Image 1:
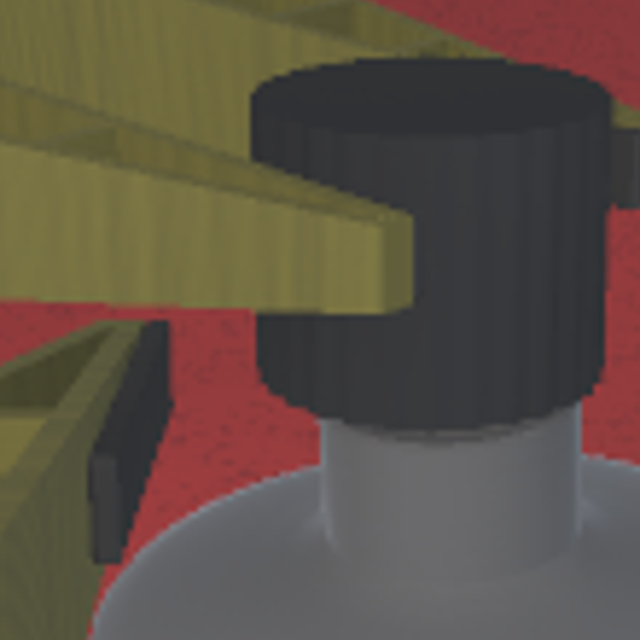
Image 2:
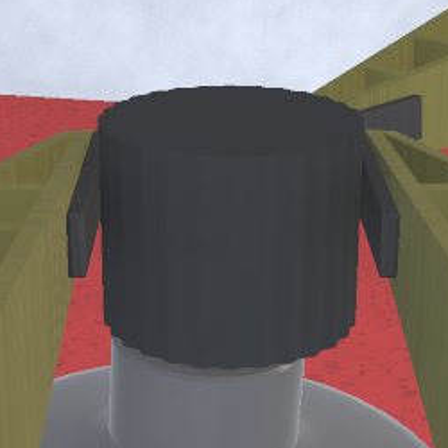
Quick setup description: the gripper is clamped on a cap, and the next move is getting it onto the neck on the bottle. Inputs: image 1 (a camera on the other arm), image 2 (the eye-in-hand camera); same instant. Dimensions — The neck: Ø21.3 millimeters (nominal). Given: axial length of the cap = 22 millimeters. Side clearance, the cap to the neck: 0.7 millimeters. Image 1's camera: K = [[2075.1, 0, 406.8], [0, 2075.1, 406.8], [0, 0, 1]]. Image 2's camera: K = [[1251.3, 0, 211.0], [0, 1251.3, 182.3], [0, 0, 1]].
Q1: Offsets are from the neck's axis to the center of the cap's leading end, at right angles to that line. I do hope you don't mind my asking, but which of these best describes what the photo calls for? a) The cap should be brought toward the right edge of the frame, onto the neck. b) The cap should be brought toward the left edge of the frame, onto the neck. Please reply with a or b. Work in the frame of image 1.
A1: a
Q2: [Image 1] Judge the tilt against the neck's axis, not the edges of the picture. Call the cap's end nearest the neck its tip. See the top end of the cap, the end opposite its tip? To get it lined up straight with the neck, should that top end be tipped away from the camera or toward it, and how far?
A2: Toward the camera, 2 degrees.
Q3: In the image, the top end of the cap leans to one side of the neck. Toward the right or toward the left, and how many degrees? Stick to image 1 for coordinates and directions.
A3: Toward the right, 2°
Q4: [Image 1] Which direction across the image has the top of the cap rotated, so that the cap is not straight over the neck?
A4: Right
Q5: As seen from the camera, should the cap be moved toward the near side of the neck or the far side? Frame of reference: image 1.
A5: far
